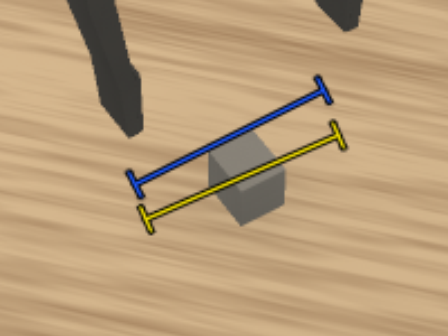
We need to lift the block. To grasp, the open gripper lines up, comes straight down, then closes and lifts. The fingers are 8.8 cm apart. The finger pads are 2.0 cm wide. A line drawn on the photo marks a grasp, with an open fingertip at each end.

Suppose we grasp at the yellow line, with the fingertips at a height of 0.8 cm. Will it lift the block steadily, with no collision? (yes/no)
yes
